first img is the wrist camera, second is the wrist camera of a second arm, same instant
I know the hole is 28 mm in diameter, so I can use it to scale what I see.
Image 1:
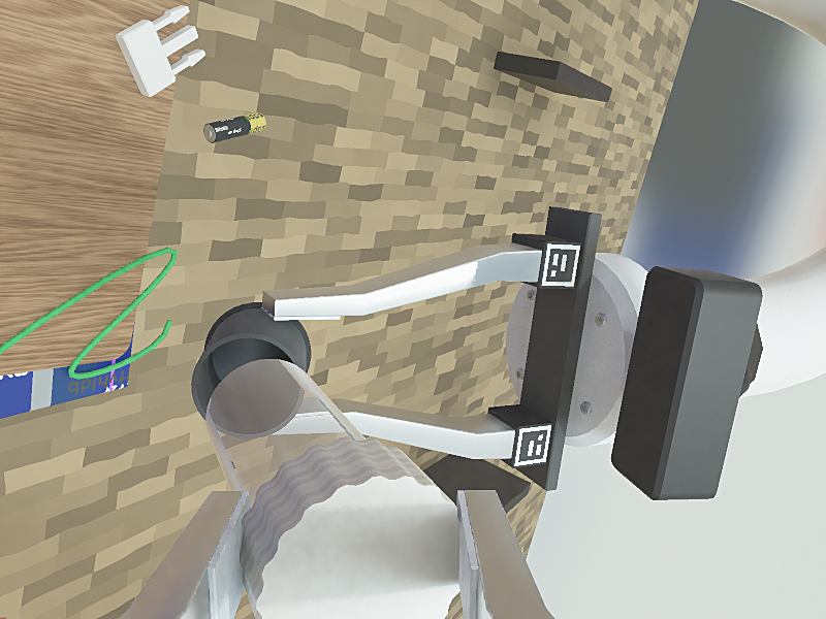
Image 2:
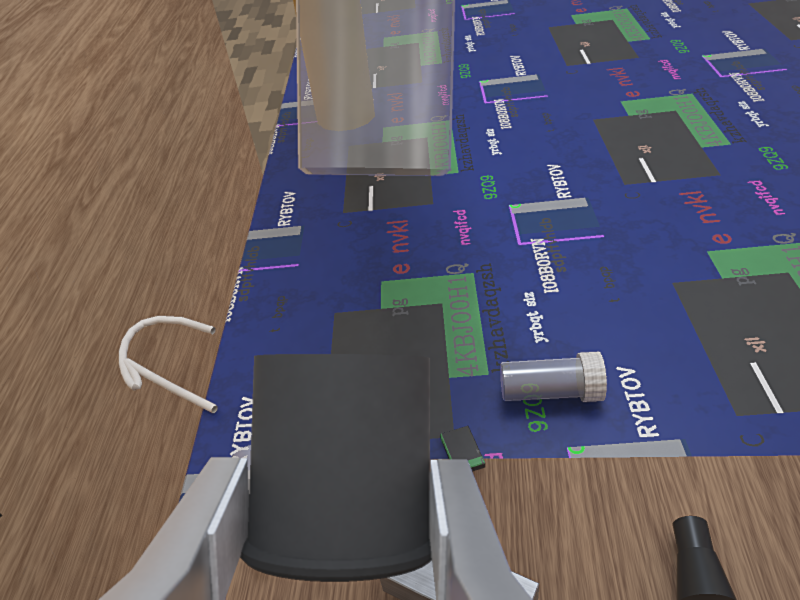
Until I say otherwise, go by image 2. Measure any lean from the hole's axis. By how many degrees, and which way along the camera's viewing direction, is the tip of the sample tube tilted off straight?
17° away from the camera
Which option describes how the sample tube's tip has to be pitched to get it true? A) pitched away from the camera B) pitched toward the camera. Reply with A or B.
B
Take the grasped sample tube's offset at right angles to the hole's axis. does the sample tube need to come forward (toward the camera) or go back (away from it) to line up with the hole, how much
back, 6 mm
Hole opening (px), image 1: [248, 386]
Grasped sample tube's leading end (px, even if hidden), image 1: [263, 411]
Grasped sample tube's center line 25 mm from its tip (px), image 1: [293, 458]
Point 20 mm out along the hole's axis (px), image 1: [240, 413]
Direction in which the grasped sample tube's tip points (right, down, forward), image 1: [-0.42, -0.23, 0.88]
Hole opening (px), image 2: [342, 357]
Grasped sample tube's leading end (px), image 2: [374, 174]
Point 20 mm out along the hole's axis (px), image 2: [344, 246]
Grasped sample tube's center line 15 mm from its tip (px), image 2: [375, 85]
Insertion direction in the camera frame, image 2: [-0.01, 0.99, -0.13]
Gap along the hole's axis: 31 mm
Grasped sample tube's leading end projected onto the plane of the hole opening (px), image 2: [372, 356]
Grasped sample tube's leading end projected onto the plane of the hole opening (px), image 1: [272, 369]
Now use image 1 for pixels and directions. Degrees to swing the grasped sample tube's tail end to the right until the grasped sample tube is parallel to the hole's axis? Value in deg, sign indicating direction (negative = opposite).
-17
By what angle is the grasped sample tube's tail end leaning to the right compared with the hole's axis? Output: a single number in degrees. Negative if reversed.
+17
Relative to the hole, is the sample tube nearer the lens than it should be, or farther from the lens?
Nearer
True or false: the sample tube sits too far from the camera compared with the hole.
False
